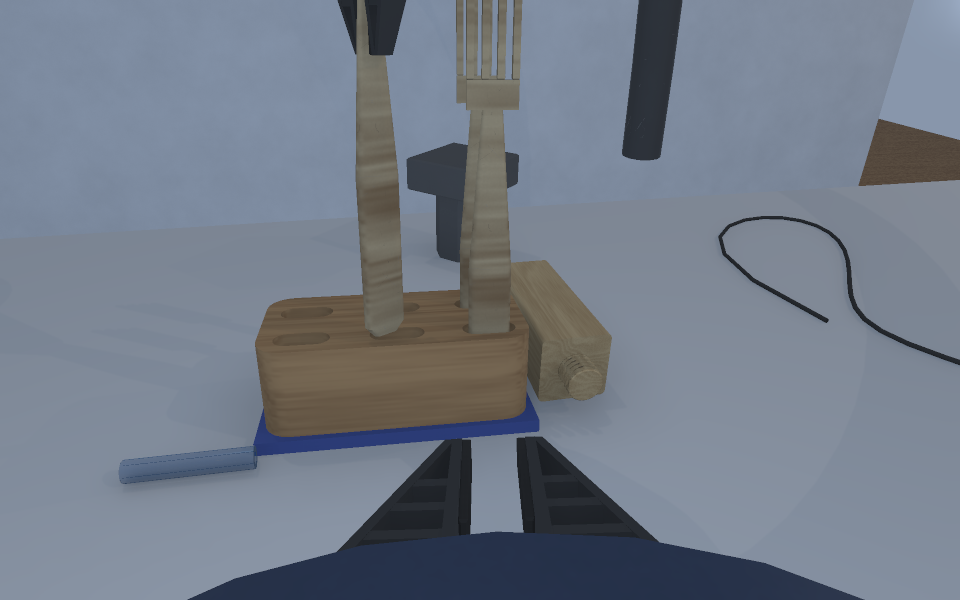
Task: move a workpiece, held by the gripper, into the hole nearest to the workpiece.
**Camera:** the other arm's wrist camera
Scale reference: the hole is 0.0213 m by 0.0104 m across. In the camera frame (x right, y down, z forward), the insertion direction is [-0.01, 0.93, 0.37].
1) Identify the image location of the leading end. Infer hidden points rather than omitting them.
(385, 332)

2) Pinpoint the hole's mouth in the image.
(397, 333)

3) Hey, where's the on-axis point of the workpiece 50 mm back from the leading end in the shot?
(378, 204)

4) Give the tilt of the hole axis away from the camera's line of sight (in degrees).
64.7°

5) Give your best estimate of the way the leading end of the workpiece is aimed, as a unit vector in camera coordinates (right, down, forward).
[-0.01, 0.93, 0.37]

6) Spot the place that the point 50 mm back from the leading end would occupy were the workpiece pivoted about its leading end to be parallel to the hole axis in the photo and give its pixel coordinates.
(378, 204)

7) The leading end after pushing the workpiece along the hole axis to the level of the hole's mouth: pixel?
(385, 337)

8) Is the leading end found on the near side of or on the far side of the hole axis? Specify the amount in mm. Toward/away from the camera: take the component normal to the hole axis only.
Near side, 2.9 mm

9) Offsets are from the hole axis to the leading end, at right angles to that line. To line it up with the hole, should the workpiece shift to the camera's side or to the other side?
the other side

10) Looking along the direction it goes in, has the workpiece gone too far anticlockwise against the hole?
Yes

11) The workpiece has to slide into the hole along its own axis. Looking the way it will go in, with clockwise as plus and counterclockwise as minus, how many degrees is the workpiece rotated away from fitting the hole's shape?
-33.4°

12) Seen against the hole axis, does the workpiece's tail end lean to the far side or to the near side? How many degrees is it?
0.0°

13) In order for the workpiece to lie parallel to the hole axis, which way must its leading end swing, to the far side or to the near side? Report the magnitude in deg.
0.0°

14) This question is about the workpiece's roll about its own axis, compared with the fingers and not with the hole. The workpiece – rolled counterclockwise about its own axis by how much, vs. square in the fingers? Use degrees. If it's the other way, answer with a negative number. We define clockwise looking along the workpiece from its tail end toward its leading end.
0.0
